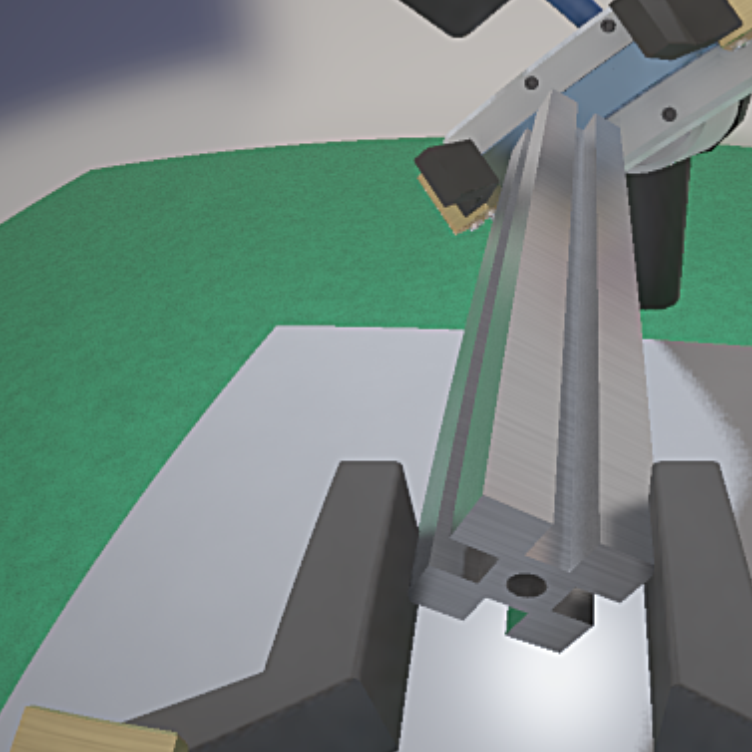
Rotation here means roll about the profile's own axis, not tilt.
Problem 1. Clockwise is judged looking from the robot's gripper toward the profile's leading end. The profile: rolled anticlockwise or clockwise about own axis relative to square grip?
Clockwise
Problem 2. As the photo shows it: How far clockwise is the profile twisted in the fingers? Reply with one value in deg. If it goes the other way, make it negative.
31.6
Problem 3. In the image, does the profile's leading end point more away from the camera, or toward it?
Away
